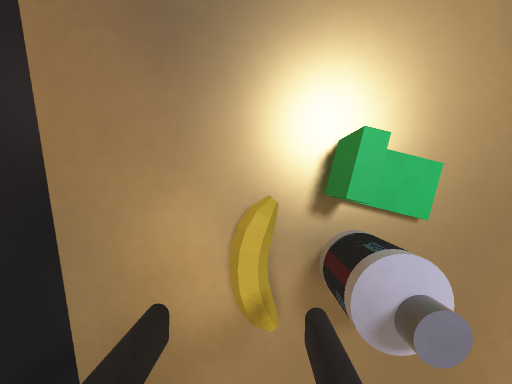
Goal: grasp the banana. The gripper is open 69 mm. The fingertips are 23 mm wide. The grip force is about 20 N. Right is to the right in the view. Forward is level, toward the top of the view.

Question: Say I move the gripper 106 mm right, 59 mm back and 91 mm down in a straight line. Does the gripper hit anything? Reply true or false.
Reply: true
